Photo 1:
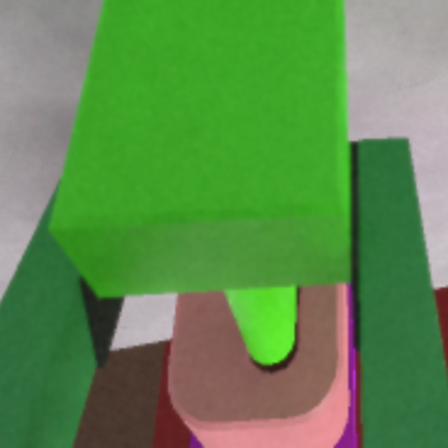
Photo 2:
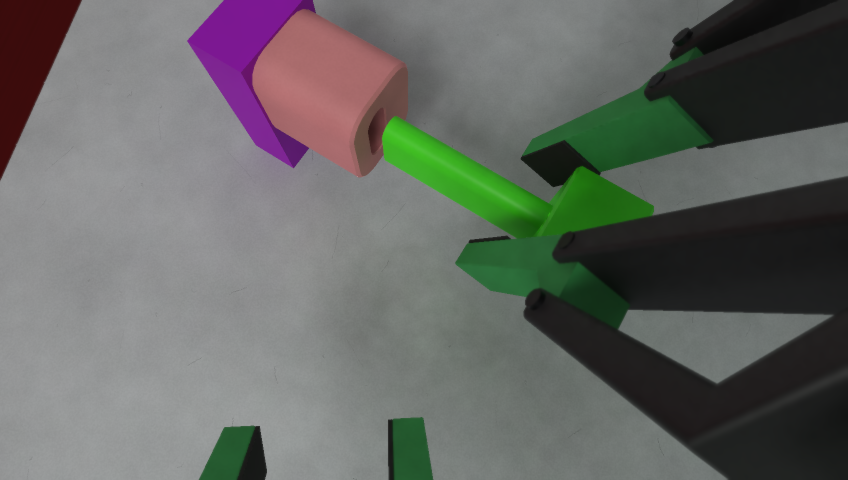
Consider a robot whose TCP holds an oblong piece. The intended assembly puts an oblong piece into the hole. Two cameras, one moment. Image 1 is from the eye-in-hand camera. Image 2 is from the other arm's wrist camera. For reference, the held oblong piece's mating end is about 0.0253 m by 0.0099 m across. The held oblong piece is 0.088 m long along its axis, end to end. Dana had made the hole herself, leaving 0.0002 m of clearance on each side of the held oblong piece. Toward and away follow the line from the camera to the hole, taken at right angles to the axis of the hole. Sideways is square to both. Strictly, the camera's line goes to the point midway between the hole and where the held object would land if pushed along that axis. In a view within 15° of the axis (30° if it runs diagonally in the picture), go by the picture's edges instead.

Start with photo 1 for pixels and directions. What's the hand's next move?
It's lined up and straight, so slide it straight in.
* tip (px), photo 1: (272, 294)
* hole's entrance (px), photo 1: (274, 301)
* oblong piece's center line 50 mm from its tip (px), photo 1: (245, 198)
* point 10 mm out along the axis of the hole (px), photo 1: (270, 286)
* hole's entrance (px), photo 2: (378, 132)
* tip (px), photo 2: (390, 139)
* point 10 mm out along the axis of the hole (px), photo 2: (401, 145)
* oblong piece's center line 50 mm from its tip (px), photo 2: (510, 209)
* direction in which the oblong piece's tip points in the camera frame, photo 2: [-0.84, -0.52, 0.14]
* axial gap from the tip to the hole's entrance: 5.4 mm
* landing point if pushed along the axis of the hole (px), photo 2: (378, 132)
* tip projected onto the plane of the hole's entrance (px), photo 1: (274, 302)

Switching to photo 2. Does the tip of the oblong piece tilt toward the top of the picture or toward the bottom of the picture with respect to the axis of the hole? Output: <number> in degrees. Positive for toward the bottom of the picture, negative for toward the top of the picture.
0
